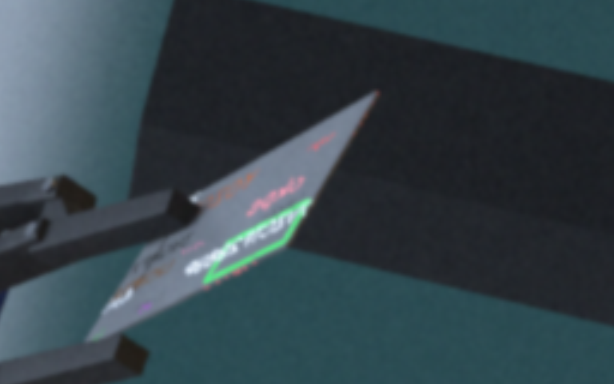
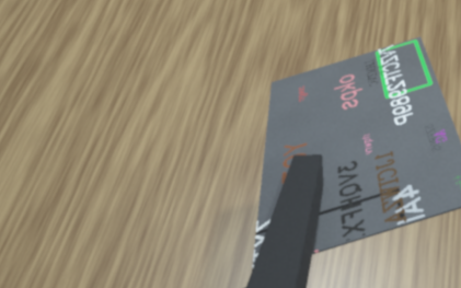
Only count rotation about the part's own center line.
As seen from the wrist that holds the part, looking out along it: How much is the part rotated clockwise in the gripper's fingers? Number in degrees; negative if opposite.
-14.6
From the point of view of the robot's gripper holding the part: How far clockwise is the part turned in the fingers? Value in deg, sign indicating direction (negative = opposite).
-14.6
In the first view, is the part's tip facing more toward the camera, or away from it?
Toward
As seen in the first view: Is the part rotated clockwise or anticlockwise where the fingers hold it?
Clockwise
